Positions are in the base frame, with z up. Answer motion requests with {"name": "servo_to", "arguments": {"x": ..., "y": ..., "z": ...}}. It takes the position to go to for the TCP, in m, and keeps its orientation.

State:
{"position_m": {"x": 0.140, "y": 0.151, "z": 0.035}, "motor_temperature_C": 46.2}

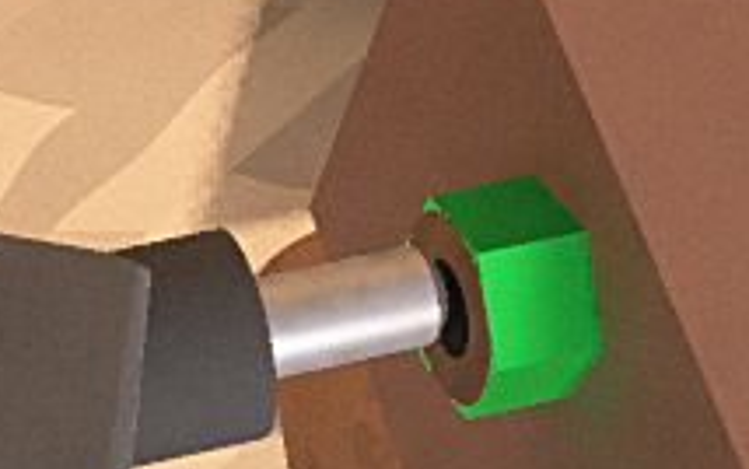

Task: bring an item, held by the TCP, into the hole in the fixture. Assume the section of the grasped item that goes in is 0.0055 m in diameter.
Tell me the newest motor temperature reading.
46.2 C
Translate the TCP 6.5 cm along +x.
{"name": "servo_to", "arguments": {"x": 0.205, "y": 0.151, "z": 0.035}}
